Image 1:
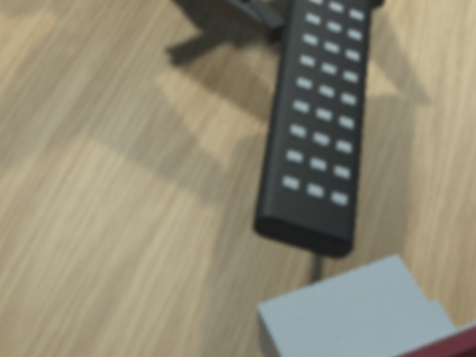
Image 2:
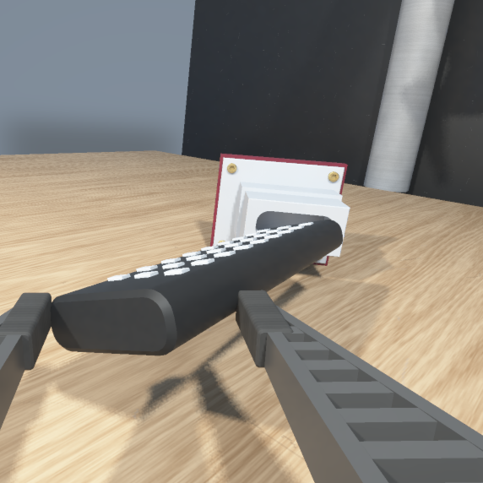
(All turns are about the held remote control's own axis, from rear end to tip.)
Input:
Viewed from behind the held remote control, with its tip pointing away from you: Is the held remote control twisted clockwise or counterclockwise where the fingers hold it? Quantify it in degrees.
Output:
counterclockwise, 13°
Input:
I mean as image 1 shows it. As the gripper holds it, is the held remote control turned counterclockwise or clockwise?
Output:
clockwise
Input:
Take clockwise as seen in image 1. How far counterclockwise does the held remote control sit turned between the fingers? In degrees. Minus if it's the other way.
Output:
-13
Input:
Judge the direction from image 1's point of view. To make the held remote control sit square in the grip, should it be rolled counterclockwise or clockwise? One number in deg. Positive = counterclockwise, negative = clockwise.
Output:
13
